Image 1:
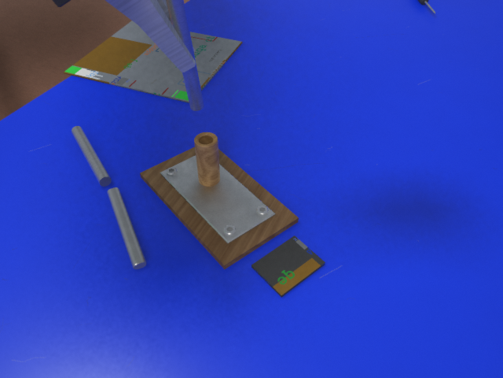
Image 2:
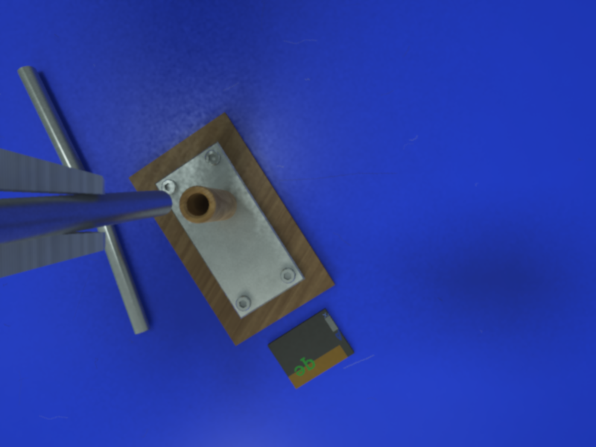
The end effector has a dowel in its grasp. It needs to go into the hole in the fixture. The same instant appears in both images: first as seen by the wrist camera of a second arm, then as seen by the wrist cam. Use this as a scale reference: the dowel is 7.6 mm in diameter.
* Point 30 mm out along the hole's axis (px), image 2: x=159, y=203
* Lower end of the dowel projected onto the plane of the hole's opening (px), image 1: x=200, y=138
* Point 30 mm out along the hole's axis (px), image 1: x=202, y=94
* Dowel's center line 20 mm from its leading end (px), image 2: x=116, y=208
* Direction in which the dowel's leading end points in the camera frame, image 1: [0.07, 0.64, 0.76]
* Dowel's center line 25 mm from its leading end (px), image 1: x=188, y=66
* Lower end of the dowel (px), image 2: x=160, y=202
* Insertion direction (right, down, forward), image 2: [0.07, -0.04, 1.00]
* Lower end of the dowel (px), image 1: x=197, y=106

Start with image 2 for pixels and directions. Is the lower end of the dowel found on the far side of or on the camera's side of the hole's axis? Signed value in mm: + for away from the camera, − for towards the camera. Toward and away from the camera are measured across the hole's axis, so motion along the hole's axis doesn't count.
+3.2

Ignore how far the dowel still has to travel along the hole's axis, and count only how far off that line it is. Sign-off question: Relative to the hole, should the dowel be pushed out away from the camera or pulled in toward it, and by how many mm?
In toward the camera, 3.2 mm
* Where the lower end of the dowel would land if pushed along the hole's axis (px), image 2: x=188, y=203

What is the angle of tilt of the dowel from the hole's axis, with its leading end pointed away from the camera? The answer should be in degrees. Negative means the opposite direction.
-5

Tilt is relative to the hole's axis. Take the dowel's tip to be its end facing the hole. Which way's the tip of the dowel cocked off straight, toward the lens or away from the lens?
Toward
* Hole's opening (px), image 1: x=205, y=138

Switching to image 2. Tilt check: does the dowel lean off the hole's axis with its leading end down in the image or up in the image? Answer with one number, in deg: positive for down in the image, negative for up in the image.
-4
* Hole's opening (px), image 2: x=197, y=204
